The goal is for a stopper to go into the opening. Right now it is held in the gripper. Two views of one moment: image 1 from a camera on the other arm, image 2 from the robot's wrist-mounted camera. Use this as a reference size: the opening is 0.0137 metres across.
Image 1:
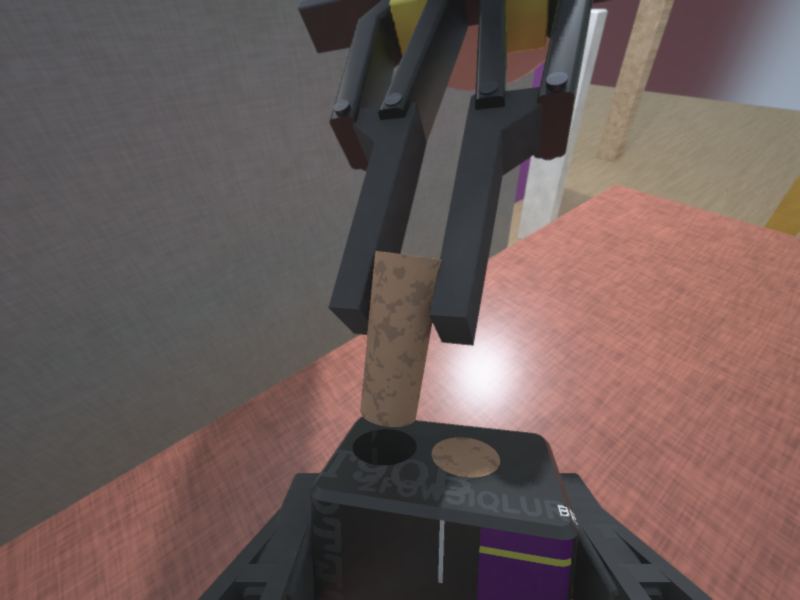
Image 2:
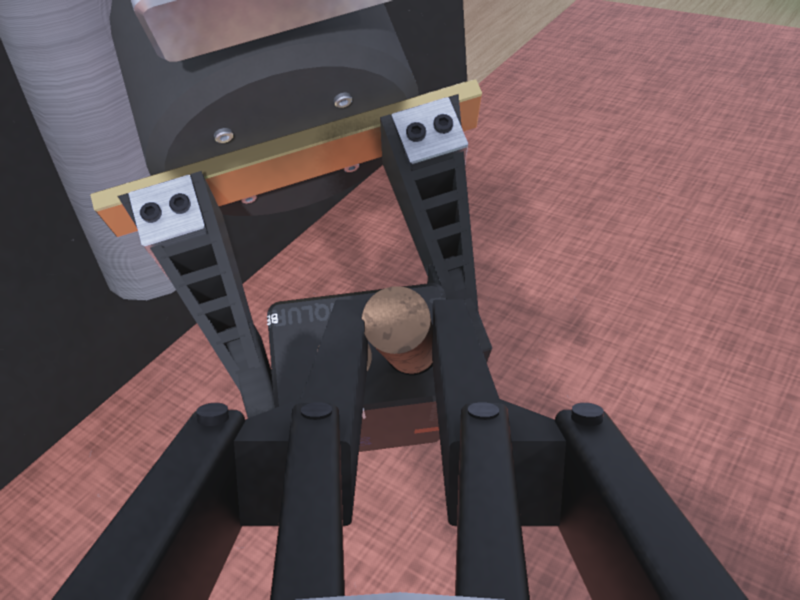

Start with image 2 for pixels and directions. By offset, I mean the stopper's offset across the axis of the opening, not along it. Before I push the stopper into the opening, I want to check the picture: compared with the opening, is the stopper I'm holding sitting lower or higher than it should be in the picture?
lower

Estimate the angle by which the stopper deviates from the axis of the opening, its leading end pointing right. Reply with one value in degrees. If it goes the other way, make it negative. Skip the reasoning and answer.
6

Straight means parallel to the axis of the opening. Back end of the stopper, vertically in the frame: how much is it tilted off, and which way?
4°, down

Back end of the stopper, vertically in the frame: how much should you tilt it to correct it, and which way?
4°, up
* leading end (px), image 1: (388, 413)
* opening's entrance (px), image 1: (384, 445)
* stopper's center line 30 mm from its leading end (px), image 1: (406, 273)
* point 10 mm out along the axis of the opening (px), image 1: (384, 401)
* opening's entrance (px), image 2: (411, 348)
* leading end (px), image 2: (411, 348)
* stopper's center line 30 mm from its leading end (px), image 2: (398, 323)
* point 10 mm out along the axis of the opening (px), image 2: (412, 338)
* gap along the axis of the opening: 6.7 mm
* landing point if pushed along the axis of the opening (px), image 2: (411, 354)
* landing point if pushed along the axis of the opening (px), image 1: (388, 441)
